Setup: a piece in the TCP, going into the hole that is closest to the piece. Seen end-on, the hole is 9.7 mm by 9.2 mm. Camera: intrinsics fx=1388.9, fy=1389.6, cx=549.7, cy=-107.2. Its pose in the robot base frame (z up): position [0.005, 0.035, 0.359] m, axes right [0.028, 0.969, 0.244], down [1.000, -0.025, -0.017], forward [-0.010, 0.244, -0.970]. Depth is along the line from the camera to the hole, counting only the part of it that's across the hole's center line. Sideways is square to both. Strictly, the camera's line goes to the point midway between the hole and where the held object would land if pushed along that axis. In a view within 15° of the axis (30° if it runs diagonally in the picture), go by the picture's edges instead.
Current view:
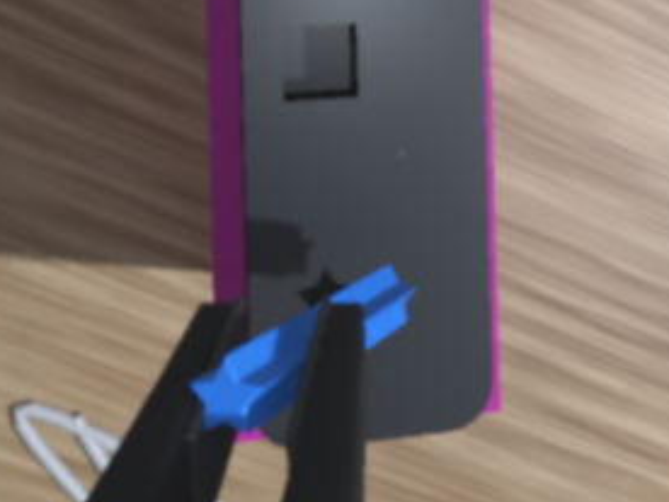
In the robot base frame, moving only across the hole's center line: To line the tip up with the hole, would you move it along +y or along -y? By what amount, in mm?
-y, 7.7 mm

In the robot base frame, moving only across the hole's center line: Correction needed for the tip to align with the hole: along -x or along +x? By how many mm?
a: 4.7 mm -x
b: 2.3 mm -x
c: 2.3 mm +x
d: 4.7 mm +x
d

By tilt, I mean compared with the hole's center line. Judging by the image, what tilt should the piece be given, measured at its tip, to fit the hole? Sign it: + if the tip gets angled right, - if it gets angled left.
-22°

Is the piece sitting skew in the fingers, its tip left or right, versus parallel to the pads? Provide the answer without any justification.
Right

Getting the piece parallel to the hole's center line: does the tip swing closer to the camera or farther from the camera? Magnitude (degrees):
Closer, 14 degrees

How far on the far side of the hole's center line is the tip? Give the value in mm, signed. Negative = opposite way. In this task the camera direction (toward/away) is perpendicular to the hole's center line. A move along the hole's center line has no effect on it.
-1.7

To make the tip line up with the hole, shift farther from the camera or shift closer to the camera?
Farther

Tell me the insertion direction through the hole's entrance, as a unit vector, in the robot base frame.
[0.00, 0.00, -1.00]

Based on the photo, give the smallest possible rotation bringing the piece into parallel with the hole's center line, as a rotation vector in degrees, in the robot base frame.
[-26, 5, 0]

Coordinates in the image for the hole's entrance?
(326, 299)

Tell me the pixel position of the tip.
(389, 295)

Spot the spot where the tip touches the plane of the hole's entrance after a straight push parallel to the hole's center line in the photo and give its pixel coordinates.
(374, 264)
